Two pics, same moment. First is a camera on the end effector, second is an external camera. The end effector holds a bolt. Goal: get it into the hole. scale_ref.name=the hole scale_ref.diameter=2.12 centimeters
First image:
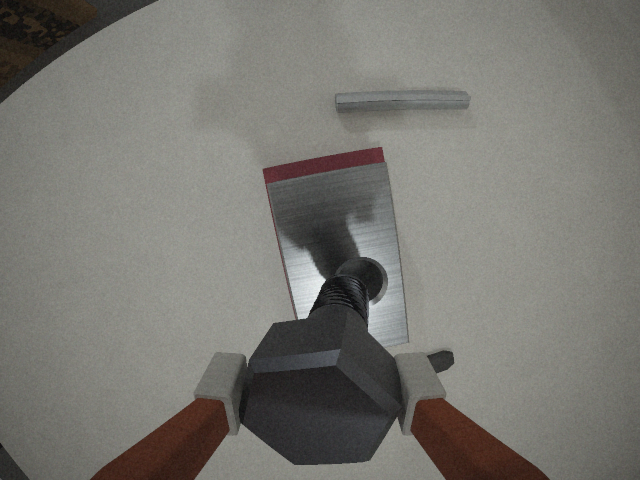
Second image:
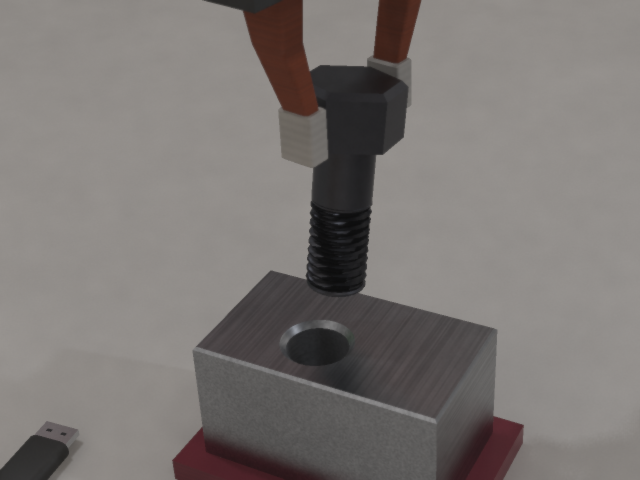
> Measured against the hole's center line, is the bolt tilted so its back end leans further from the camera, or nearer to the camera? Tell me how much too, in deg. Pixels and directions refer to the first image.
3 degrees nearer

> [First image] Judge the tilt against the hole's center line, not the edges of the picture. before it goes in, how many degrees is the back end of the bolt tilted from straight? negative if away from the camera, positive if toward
+3°

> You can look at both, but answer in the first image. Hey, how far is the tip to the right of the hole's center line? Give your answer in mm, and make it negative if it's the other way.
-8.1

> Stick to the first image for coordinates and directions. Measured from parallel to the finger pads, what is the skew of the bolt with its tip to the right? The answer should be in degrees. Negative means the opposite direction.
+9

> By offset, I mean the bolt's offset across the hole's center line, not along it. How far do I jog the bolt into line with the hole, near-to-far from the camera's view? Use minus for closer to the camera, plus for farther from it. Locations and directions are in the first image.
+4.1 mm

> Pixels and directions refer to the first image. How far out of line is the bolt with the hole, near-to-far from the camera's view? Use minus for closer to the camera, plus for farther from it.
-4.1 mm

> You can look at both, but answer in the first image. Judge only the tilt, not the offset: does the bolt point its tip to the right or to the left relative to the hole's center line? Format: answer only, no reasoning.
right

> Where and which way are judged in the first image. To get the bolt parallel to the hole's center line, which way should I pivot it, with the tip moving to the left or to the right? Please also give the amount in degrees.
9 degrees left
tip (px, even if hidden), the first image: [344, 296]
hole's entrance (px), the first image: [360, 283]
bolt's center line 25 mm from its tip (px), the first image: [337, 325]
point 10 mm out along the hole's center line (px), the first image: [363, 291]
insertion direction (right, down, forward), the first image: [0.00, -0.21, 0.98]
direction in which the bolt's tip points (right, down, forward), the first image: [0.16, -0.20, 0.97]
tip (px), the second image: [335, 284]
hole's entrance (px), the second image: [317, 342]
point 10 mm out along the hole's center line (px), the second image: [315, 317]
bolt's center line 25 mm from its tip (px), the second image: [340, 214]
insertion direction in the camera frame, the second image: [0.05, 0.85, 0.53]
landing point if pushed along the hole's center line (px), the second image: [337, 330]
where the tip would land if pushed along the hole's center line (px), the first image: [341, 280]

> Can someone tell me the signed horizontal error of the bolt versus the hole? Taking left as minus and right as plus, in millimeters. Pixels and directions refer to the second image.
+7.0 mm

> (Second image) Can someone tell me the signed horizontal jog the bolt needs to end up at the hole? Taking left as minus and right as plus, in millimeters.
-7.0 mm
